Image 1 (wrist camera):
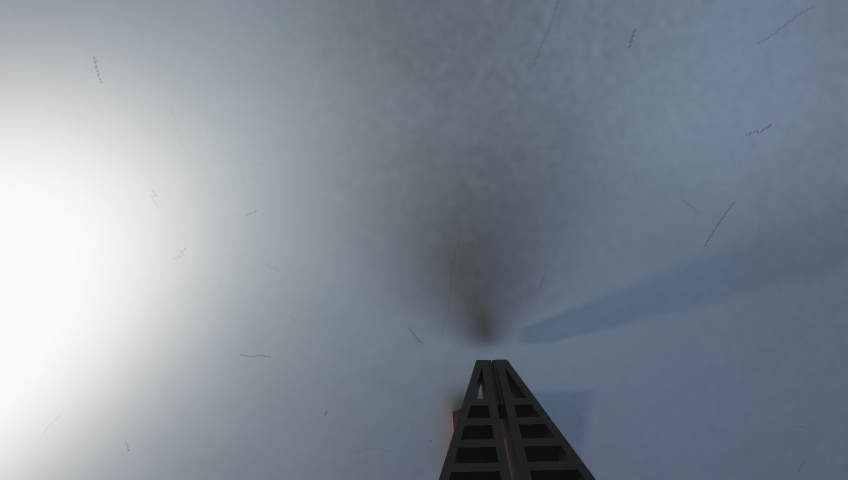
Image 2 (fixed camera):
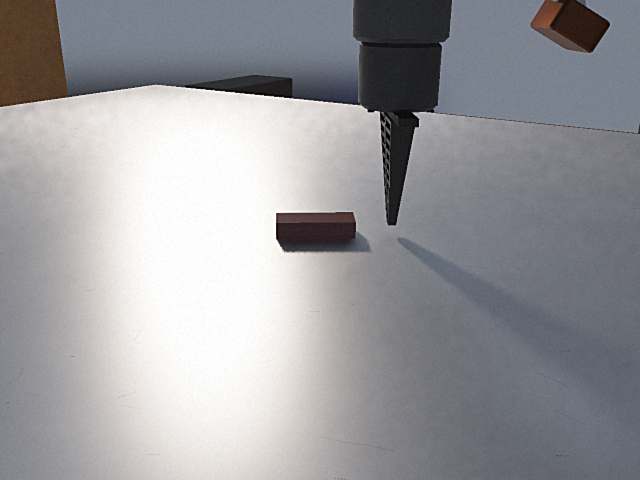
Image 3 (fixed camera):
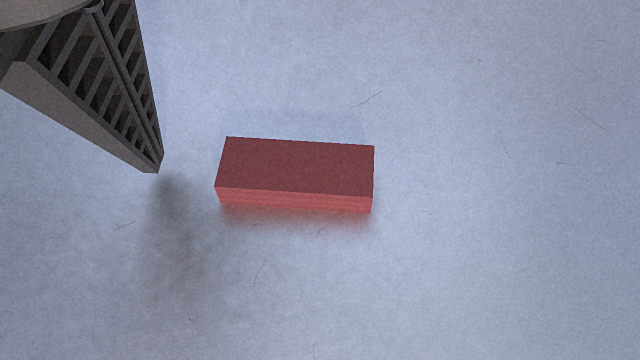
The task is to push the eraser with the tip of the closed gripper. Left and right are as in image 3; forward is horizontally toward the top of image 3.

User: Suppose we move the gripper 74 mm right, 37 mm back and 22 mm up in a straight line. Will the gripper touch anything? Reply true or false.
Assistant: false
